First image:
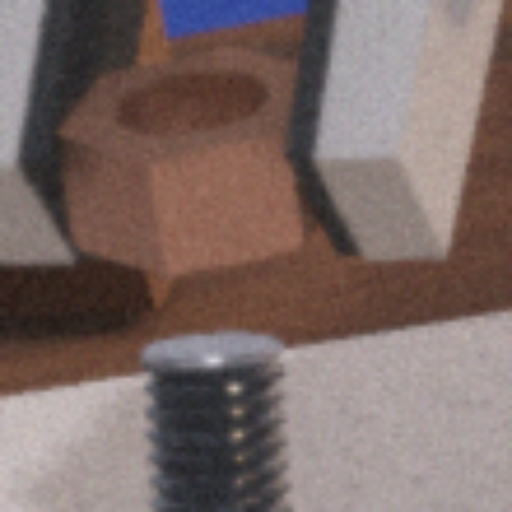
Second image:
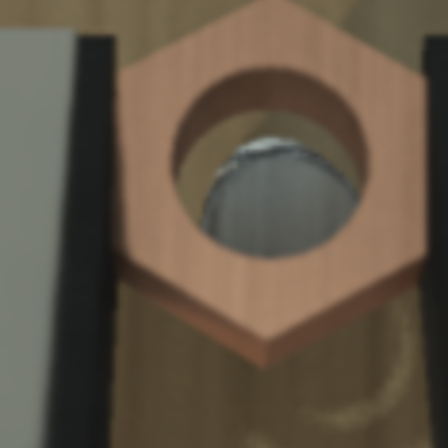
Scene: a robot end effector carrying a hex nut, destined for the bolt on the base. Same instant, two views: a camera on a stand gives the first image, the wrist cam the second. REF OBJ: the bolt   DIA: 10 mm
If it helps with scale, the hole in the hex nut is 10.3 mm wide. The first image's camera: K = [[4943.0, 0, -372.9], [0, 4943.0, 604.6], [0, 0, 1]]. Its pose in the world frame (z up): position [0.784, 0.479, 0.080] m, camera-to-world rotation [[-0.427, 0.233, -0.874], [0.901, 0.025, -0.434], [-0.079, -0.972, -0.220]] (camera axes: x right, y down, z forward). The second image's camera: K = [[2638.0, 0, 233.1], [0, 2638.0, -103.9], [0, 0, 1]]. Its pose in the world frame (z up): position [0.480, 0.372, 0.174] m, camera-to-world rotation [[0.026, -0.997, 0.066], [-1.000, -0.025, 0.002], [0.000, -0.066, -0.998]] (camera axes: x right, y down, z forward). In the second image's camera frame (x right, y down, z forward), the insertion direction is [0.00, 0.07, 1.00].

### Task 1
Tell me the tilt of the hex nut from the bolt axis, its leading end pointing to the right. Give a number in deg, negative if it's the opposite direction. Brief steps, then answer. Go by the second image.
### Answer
Leading end at (268, 201)
10 mm back along its center line: (270, 154)
If it were straight, that would be at (270, 210)
The difference has a component of 0.2 px to the left
At about 19.62 px/mm, that's 0.2 / 19.62 = 0.0 mm
Its rear end leans asin(0.0 / 10) = 0° that way
Answer: 0
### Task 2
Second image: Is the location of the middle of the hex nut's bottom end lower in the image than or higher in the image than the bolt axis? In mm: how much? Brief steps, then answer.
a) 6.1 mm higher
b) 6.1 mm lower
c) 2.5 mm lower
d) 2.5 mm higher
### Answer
Leading end at (268, 201), bolt at (284, 237)
Gap along the axis ≈ 9.1 mm
Pushed straight on, it lands at (266, 193)
Its miss has a component of 43.5 px toward the top of the picture
Scale that way ≈ 17.33 px/mm
Offset = 43.5 / 17.33 = 2.5 mm
Answer: d
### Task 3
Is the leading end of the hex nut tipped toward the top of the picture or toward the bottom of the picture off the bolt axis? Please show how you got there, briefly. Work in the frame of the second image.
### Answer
Leading end at (268, 201)
10 mm back along its center line: (270, 154)
If it were straight, that would be at (270, 210)
The difference has a component of 56.4 px toward the top of the picture
At about 19.72 px/mm, that's 56.4 / 19.72 = 2.9 mm
Its rear end leans asin(2.9 / 10) = 17° that way, so its leading end points toward the bottom of the picture
Answer: Down
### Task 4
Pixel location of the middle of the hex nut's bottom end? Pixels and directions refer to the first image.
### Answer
(209, 219)
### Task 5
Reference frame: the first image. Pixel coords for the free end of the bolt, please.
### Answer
(212, 345)
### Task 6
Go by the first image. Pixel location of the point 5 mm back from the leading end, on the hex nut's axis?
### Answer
(198, 151)
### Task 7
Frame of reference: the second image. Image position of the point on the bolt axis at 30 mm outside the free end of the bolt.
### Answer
(297, 277)
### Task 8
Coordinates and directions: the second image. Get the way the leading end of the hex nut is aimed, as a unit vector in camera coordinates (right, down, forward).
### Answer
[0.00, 0.35, 0.94]
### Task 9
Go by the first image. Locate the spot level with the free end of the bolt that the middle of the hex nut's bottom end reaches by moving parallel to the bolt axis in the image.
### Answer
(216, 352)
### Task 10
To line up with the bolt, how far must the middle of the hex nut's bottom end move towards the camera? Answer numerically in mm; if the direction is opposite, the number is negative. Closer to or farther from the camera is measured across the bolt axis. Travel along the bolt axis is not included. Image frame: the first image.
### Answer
-2.7
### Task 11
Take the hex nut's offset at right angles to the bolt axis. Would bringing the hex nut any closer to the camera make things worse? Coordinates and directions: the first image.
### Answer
Yes
